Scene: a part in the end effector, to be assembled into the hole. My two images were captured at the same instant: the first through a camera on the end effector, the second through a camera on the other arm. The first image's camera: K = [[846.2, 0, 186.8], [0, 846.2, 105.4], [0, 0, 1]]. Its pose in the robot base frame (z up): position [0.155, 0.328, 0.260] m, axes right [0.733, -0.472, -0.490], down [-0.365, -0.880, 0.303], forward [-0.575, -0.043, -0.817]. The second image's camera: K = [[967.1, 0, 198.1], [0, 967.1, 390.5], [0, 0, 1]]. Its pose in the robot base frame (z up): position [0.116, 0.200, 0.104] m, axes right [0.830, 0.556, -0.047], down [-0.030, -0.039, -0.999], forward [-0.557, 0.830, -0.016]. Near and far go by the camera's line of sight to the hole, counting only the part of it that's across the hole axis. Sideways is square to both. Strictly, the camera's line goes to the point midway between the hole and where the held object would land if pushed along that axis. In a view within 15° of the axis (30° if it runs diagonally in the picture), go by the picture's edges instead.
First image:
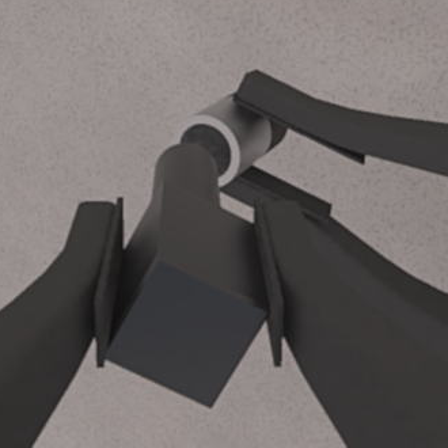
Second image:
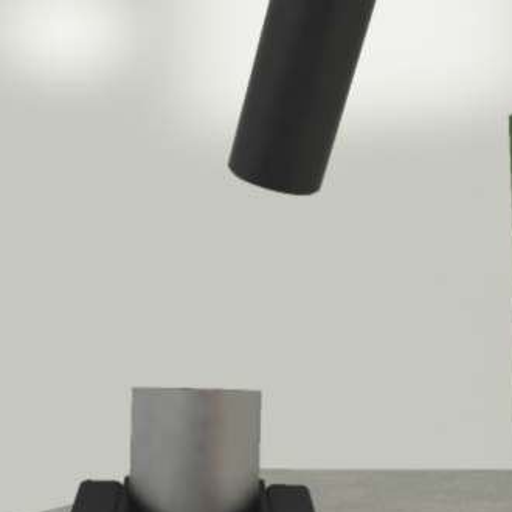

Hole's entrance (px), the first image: [205, 151]
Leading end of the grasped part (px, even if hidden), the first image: [185, 171]
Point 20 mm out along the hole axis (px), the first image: [162, 179]
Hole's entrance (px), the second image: [196, 388]
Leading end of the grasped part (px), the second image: [272, 180]
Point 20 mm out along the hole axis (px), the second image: [200, 240]
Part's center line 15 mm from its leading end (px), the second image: [305, 61]
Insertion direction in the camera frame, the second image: [-0.02, 1.00, 0.01]
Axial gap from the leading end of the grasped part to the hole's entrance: 27 mm
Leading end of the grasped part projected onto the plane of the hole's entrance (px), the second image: [267, 391]
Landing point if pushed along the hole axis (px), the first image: [242, 134]
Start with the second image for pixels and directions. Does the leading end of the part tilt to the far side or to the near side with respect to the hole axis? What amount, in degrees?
24.8° to the far side
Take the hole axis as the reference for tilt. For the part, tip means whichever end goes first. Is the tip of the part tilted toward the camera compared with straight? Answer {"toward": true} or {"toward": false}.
{"toward": false}
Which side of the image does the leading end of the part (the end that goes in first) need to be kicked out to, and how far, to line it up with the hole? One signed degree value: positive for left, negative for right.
-13.0°
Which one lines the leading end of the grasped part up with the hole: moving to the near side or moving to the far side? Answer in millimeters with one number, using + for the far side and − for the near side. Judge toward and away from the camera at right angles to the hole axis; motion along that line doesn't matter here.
6
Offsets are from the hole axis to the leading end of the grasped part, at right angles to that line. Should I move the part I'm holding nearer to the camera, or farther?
I should move it farther.
